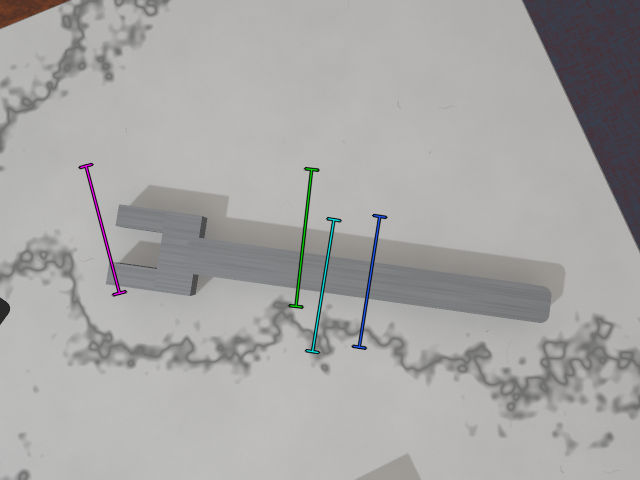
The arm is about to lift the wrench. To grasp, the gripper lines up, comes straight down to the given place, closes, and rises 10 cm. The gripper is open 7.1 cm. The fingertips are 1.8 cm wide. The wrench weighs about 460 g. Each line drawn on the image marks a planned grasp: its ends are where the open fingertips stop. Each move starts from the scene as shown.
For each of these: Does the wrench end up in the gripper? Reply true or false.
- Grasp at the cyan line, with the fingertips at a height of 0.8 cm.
true
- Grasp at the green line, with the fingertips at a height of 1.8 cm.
false
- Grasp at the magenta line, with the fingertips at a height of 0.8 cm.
false
